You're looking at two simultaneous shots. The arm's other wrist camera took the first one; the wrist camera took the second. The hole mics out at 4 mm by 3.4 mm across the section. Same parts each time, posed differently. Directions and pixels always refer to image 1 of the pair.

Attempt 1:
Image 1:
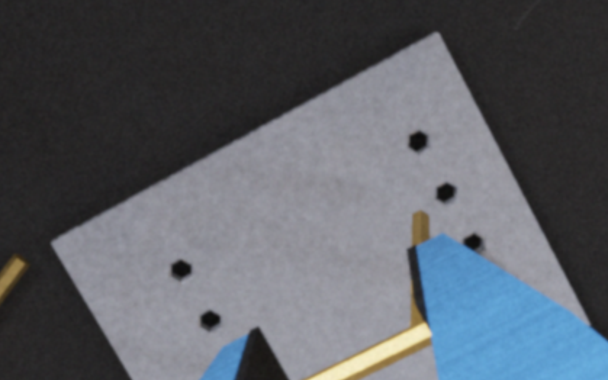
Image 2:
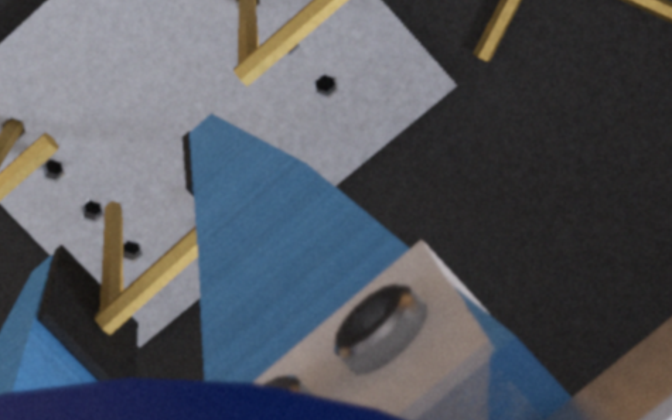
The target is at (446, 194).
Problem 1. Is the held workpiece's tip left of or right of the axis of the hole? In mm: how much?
6 mm left
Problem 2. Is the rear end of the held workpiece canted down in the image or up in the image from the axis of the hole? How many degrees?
4.1° down
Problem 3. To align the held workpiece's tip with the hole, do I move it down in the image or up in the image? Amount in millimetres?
2 mm up
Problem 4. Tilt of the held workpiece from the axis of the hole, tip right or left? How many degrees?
6.5° right
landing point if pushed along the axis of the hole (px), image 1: (413, 208)
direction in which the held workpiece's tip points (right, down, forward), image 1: [0.04, -0.23, 0.97]
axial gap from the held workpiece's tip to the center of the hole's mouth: 9 mm

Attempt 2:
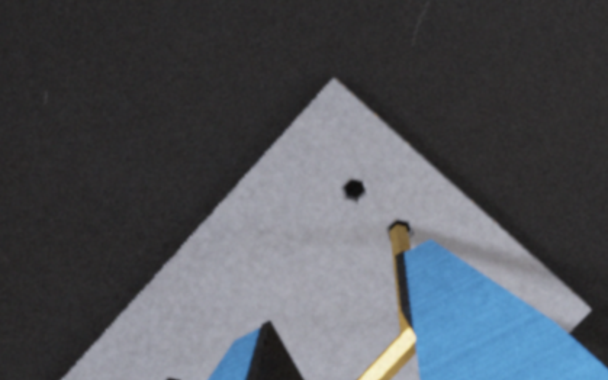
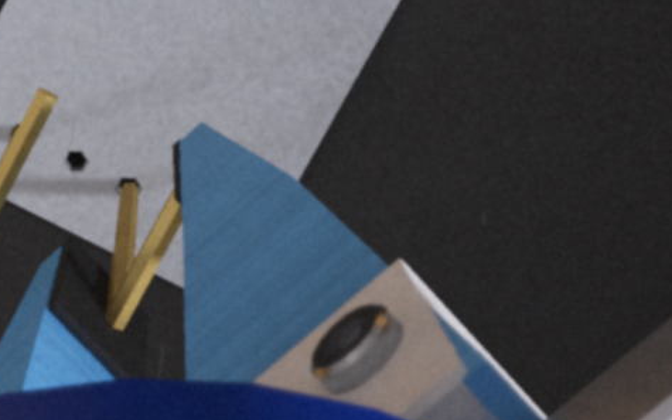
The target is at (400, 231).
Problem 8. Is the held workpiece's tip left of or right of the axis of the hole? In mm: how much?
0 mm
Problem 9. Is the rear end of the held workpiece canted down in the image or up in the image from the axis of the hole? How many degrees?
0.0°
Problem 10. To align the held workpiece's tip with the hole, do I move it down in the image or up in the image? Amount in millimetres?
0 mm
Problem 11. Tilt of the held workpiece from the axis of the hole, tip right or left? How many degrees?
0.0°
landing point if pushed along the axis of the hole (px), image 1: (398, 231)
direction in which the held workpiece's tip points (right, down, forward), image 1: [0.00, -0.19, 0.98]
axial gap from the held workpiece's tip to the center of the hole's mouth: 2 mm

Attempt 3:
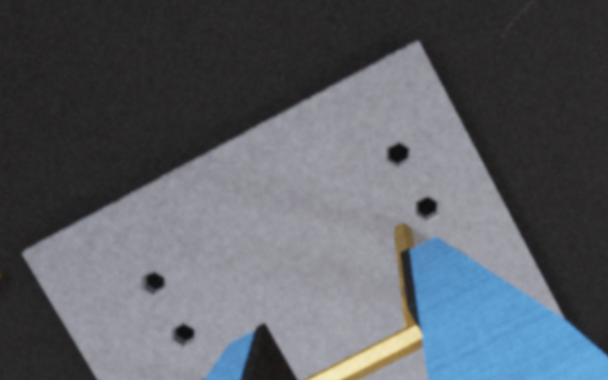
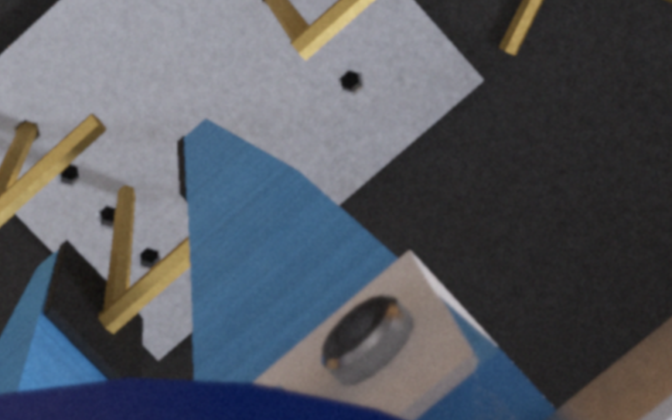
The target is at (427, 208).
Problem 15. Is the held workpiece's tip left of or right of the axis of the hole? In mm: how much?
4 mm left
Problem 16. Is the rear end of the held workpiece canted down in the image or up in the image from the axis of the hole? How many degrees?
0.0°
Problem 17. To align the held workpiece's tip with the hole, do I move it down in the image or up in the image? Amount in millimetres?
4 mm up
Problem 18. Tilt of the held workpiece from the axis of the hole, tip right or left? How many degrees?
0.0°
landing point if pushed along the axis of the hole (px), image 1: (402, 230)
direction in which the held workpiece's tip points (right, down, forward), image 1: [0.00, -0.19, 0.98]
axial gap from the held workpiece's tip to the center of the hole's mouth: 1 mm

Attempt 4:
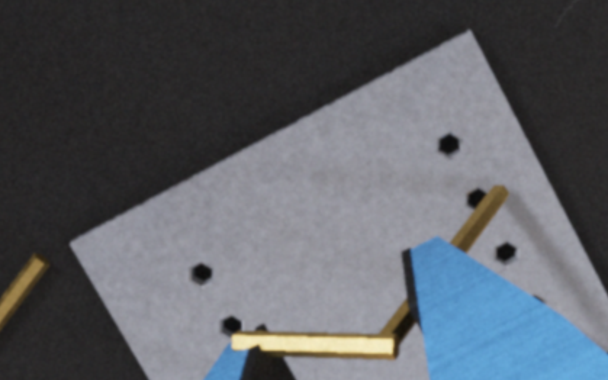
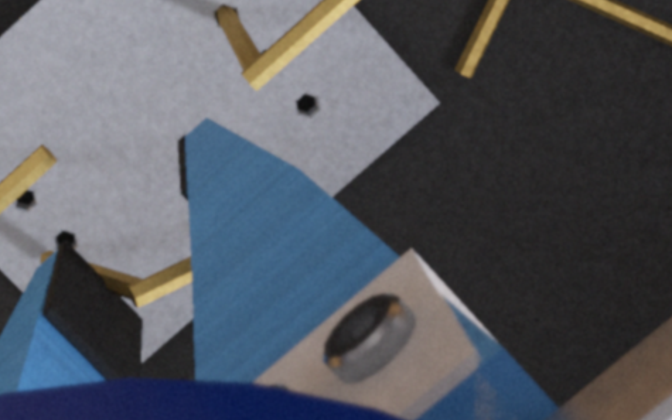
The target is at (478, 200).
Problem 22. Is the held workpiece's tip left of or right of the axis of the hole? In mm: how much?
3 mm right
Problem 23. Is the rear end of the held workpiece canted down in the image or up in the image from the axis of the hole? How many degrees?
9.1° down
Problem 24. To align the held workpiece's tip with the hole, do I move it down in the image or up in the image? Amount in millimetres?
2 mm down
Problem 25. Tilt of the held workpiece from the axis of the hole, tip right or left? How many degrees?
18.8° right
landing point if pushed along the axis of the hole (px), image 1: (499, 190)
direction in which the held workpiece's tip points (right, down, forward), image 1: [0.34, -0.33, 0.88]
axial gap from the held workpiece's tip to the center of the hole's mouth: 2 mm

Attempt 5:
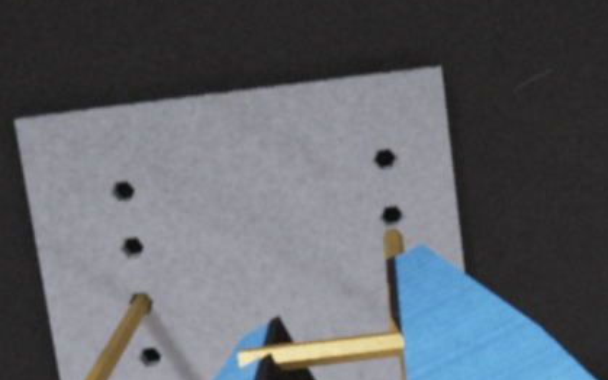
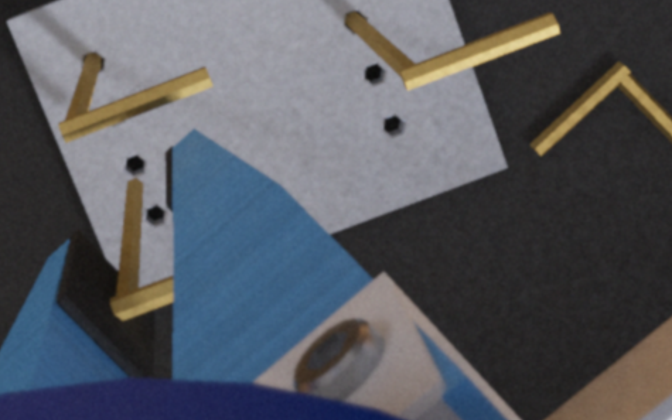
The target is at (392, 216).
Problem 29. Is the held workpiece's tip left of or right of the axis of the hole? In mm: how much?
0 mm
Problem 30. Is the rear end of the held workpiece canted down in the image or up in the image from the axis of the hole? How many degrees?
0.1° down
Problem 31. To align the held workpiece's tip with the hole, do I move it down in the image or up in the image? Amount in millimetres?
0 mm
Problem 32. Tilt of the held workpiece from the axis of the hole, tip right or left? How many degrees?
0.0°
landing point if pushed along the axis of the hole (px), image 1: (390, 217)
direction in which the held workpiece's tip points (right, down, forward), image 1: [0.00, -0.20, 0.98]
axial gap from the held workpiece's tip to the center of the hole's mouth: 14 mm
